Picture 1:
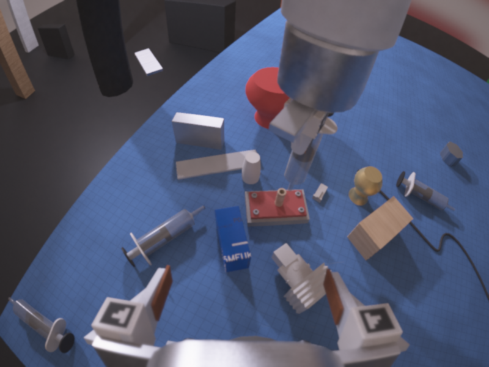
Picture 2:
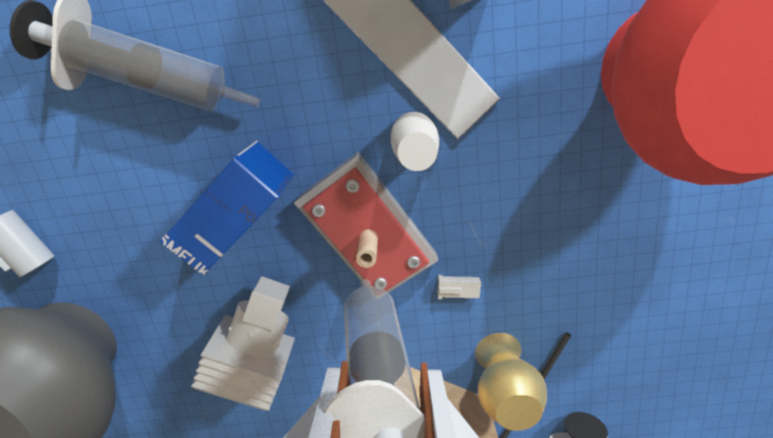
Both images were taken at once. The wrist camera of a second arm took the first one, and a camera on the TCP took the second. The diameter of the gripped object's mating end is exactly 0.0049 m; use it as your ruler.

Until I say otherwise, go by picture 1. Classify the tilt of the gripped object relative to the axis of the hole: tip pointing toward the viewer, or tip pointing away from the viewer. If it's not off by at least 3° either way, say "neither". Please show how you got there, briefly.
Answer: If it were straight, the gripped object would be seen about 35° from end-on
It's seen about 43° from end-on
Its back end leans 43 - 35 = 8° away from the viewer, so its tip points toward the viewer
Answer: toward

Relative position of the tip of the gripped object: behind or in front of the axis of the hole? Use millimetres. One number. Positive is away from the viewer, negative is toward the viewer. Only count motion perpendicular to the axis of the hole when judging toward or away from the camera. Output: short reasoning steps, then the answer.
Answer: Picture 1: tip at [289, 189], hole at [282, 191]
Picture 2: tip at [365, 283], hole at [366, 258]
Let g be the gap along the axis, d the offset away from picture 1's camera, and s the offset to the right in picture 1
s ≈ 6.5 mm
In picture 1 it looks 3.7 mm out along the axis: 0.57 g + 0.82 d - 0.02 s = 3.7
In picture 2 it looks 10.1 mm out along the axis: 0.45 g - 0.31 d + 0.84 s = 10.1
Solving: g = 9.1 mm, d = -1.7 mm
Answer: -1.7

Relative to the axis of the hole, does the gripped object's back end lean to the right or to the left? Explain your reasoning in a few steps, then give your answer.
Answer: Tip at [289, 189]
30 mm back along its center line: [298, 167]
If it were straight, that would be at [296, 170]
The difference has a component of 1.1 px to the right
At about 1.17 px/mm, that's 1.1 / 1.17 = 0.9 mm
Its back end leans asin(0.9 / 30) = 2° that way, so its tip points to the left
Answer: right
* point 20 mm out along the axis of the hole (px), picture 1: [285, 179]
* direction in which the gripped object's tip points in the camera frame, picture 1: [-0.13, 0.64, 0.75]
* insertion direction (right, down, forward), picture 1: [-0.06, 0.56, 0.83]
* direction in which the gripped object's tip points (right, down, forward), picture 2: [-0.12, -0.37, 0.92]
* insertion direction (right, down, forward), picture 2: [0.01, -0.37, 0.93]
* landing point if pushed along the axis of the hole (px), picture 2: [366, 272]
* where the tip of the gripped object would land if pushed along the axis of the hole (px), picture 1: [288, 195]
